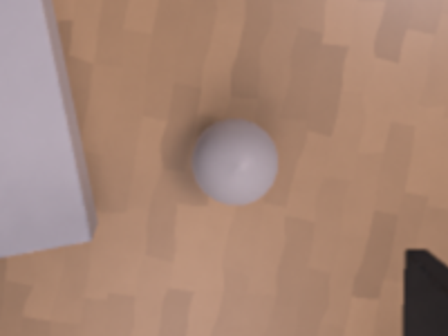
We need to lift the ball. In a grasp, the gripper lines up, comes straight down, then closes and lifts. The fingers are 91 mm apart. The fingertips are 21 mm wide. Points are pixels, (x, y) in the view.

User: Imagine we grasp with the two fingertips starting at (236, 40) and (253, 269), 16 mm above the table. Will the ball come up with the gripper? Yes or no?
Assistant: Yes
